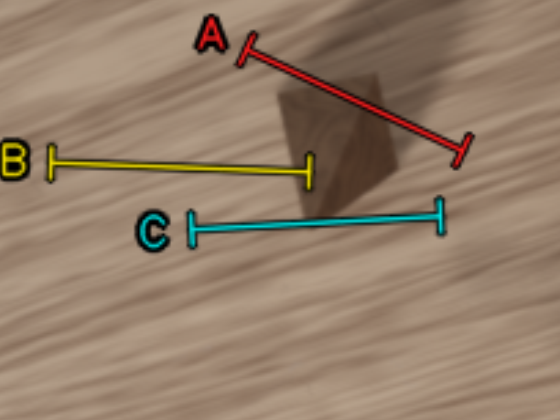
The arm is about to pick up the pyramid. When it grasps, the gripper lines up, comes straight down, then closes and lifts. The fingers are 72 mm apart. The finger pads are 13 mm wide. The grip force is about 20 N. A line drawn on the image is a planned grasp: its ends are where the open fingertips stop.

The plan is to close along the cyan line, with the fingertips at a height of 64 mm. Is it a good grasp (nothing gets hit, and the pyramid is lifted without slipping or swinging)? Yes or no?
Yes
